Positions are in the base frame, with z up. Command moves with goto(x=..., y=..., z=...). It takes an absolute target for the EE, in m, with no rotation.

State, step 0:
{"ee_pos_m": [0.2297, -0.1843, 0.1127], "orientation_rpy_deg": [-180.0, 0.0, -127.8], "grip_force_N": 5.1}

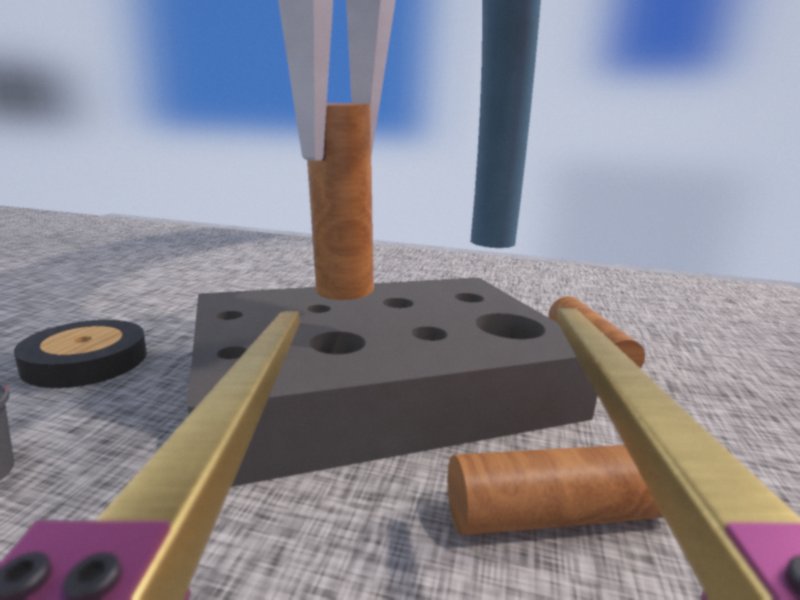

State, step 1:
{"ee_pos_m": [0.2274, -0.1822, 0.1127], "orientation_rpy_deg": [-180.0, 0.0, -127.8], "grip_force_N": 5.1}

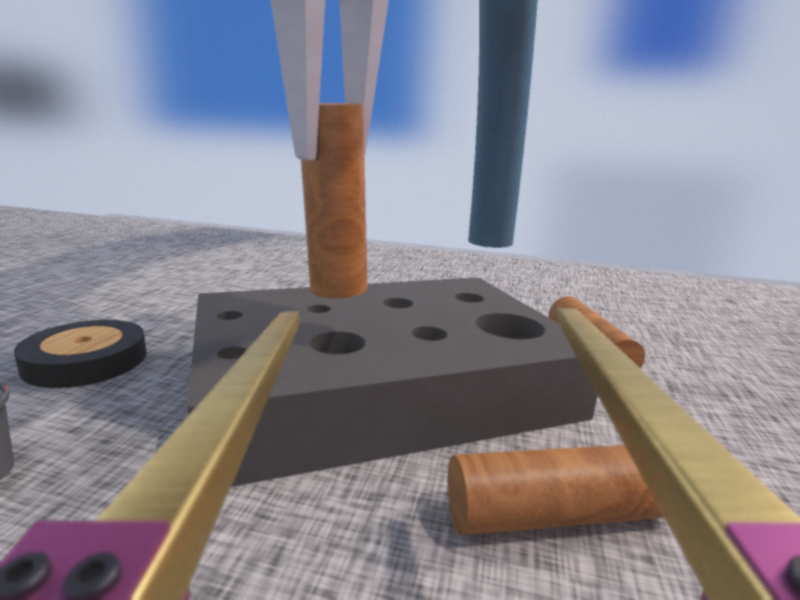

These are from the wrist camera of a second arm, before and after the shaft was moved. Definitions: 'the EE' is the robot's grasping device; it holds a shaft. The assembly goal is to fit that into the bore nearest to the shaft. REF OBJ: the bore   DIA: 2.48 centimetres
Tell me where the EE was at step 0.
[0.2297, -0.1843, 0.1127]

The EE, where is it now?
[0.2274, -0.1822, 0.1127]

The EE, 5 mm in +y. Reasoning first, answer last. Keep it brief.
Now at [0.2274, -0.1822, 0.1127]
Move by [0.0000, 0.0050, 0.0000]
x: 0.2274 + 0.0000 = 0.2274
y: -0.1822 + 0.0050 = -0.1772
z: 0.1127 + 0.0000 = 0.1127
Answer: goto(x=0.2274, y=-0.1772, z=0.1127)
